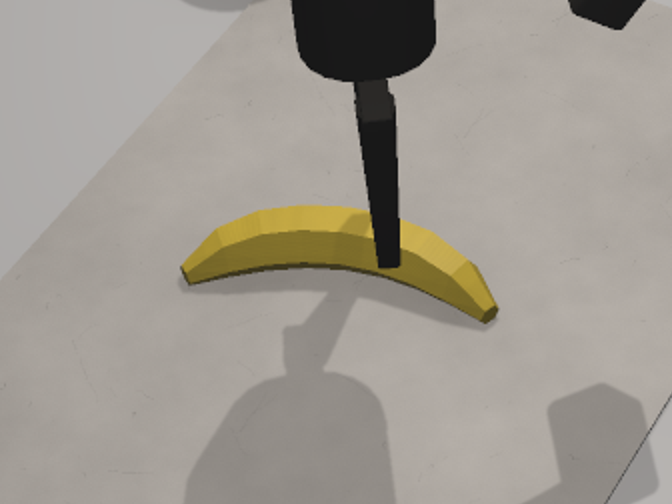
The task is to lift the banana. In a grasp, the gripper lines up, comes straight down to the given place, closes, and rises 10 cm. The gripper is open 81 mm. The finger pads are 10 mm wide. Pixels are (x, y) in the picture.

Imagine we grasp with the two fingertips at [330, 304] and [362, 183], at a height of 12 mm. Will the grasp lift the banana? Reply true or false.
true
